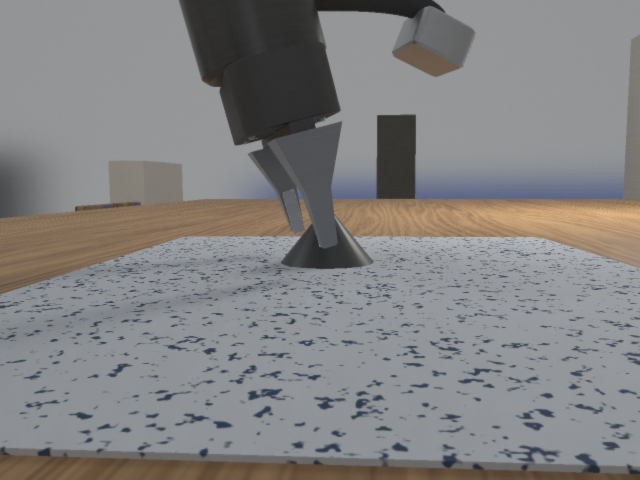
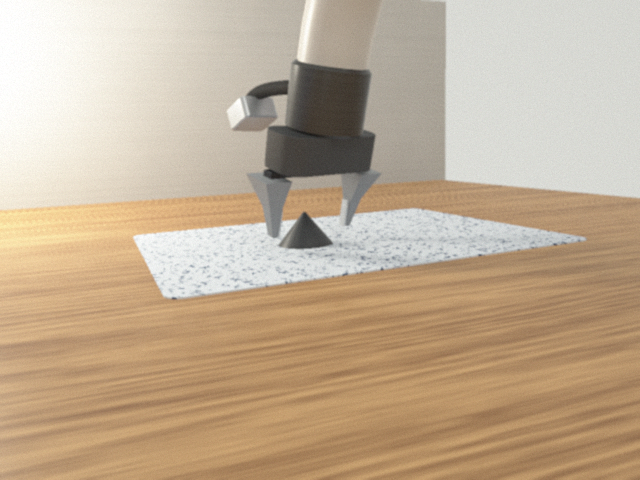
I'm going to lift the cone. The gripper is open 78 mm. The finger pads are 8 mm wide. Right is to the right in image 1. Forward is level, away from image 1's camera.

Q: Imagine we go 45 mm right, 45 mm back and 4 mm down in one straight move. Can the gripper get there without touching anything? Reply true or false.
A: false
